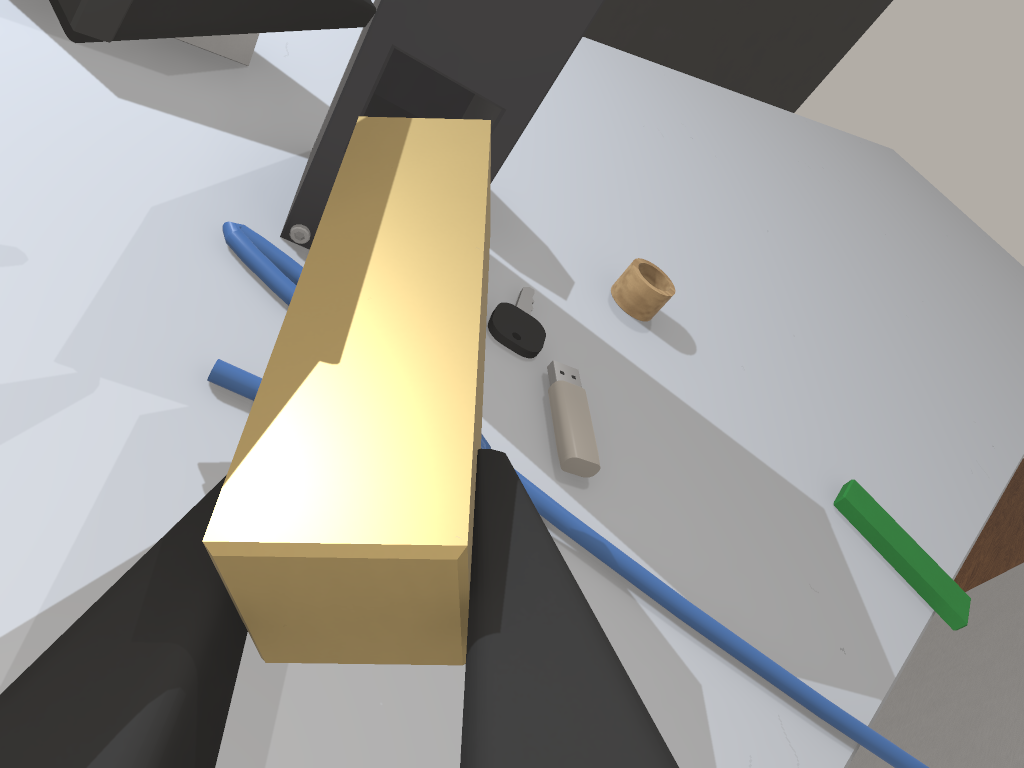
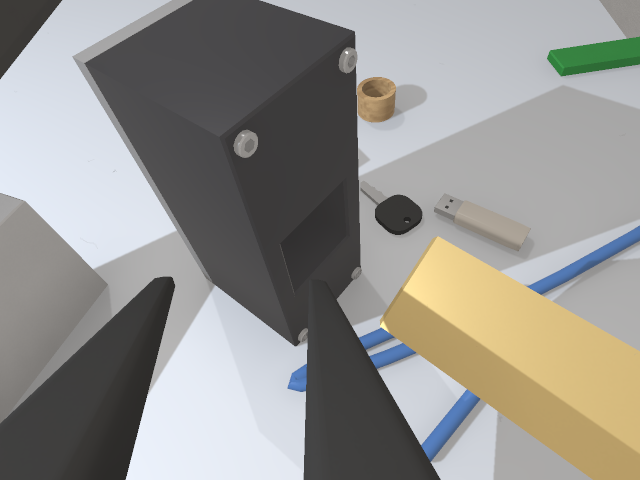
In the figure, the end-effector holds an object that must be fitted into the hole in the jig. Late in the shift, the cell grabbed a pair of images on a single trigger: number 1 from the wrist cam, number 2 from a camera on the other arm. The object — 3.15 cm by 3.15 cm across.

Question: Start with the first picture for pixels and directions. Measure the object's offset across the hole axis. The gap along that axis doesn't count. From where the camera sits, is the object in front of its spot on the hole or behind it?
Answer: in front

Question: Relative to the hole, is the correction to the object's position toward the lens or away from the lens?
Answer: Away from the lens

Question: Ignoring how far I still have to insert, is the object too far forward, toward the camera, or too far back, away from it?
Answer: It's too far forward.

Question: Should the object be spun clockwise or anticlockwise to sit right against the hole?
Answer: clockwise

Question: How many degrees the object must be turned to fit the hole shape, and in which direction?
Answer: 29° clockwise

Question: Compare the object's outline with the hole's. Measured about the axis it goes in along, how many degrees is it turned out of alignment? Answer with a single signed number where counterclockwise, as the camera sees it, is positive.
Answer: +29 degrees

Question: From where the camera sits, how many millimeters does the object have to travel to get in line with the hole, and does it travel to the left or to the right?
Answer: 3.0 mm, to the left

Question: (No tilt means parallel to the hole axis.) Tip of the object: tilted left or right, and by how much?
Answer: Right by 2°
